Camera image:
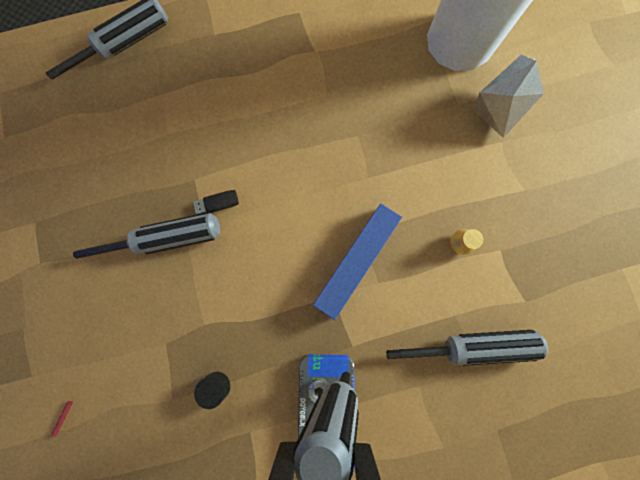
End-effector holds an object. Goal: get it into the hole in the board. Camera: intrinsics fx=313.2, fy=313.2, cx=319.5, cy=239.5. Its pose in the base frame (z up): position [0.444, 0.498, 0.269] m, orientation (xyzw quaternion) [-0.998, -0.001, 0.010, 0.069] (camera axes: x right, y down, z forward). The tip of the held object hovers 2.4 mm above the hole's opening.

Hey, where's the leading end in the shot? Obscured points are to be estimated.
(346, 375)
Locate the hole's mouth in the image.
(318, 392)
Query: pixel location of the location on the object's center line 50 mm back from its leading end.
(339, 400)
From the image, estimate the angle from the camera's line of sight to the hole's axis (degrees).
18°
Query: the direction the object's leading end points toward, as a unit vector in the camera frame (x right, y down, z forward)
[0.16, 0.14, 0.98]
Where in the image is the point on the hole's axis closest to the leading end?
(318, 393)
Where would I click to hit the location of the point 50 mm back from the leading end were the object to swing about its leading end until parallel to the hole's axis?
(351, 400)
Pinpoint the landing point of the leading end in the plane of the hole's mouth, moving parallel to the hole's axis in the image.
(345, 374)
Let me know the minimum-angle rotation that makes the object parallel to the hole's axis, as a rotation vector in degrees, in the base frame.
[0, 8, 0]
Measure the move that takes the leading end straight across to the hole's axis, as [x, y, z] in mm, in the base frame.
[-20.3, -12.7, 0.0]
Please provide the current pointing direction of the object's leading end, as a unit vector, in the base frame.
[0.14, 0.00, -0.99]
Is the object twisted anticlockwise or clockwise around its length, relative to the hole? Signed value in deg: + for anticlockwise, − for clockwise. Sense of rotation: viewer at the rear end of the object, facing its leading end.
0
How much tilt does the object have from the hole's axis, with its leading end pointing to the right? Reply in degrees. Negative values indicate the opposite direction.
8
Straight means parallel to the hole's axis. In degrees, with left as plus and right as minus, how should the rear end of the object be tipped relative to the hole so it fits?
-8°
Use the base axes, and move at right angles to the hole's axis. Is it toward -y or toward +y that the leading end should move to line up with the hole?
-y
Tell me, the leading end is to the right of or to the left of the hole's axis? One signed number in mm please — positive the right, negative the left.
21.1
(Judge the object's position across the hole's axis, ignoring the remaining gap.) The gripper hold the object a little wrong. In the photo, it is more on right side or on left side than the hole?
Right side
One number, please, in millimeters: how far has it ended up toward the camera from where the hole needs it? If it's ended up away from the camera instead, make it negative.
+11.4 mm
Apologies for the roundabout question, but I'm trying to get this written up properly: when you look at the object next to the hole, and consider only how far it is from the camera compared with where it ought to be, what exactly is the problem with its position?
It's too close to the camera
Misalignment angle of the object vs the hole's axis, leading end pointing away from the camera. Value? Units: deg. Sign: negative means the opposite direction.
1
